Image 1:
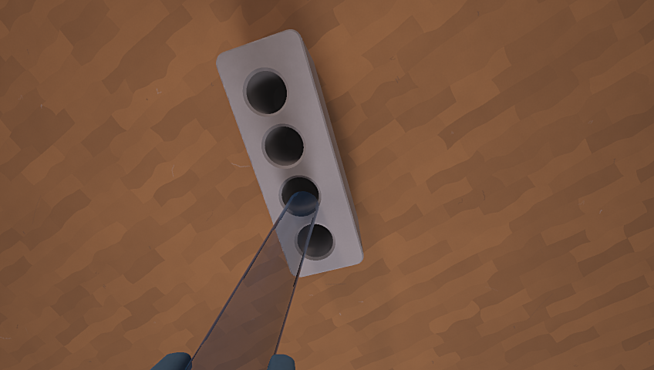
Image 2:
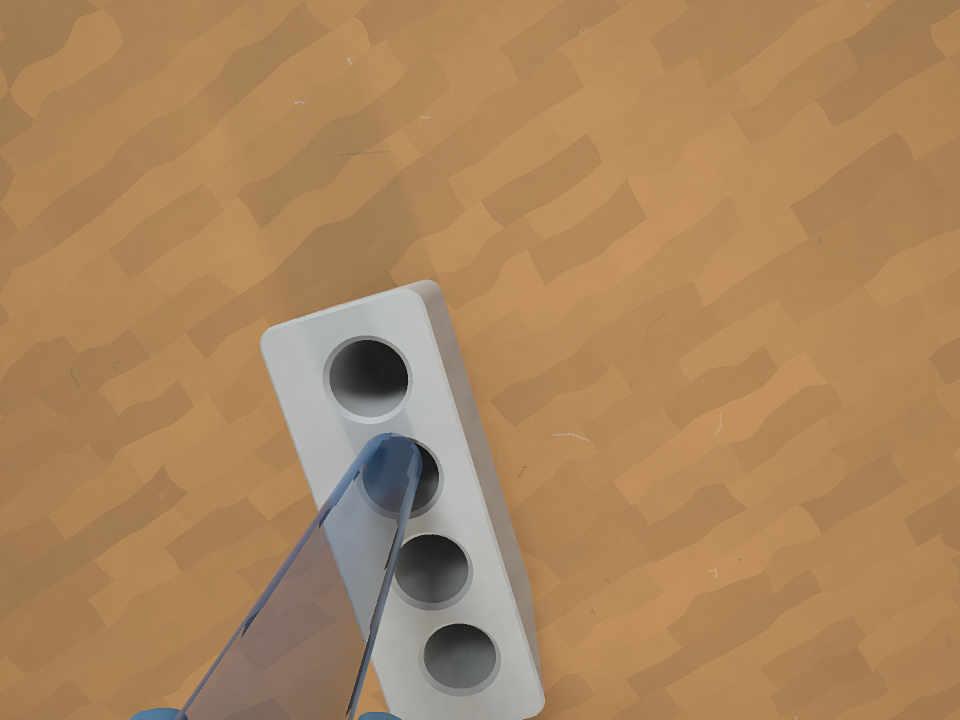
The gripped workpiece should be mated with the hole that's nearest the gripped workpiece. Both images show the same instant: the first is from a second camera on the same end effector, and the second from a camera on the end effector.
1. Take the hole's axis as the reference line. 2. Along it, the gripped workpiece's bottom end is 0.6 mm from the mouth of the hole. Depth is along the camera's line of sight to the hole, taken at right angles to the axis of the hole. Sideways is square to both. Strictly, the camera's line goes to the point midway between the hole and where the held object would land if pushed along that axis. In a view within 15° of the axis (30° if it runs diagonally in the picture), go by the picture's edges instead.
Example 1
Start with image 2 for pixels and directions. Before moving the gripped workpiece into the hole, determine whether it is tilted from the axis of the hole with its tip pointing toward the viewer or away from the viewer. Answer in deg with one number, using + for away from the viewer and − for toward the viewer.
4
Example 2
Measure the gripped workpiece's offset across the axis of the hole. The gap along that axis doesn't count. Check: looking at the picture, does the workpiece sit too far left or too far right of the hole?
Too far left
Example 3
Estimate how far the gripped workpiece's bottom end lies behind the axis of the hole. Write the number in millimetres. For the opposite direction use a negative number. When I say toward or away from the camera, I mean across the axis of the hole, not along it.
-3.1
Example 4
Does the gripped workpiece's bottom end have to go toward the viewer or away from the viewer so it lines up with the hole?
away
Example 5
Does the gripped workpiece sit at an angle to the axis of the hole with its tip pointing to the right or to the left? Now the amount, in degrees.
0 degrees
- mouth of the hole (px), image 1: (299, 196)
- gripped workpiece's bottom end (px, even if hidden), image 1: (303, 205)
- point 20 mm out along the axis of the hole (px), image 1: (292, 210)
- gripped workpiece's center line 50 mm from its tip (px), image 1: (277, 265)
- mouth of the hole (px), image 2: (400, 478)
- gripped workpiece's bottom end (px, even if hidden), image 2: (391, 462)
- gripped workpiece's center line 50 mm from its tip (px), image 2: (344, 562)
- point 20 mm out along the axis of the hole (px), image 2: (385, 516)
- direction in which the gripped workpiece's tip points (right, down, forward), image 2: [-0.01, -0.10, 0.99]
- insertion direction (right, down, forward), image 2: [0.02, -0.17, 0.99]
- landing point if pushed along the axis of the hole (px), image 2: (391, 461)
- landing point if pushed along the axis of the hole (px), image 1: (304, 204)
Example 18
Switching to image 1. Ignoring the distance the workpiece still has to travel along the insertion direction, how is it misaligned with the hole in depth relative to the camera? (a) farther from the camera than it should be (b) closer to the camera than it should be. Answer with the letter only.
a
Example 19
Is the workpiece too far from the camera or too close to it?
Too far from the camera, by 3.0 mm.
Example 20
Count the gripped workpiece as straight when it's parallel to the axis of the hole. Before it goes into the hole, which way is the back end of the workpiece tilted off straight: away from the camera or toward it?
The back end is tilted 4° away from the camera.
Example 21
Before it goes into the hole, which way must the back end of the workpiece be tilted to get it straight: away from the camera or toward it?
The back end must be tilted 4° toward the camera.
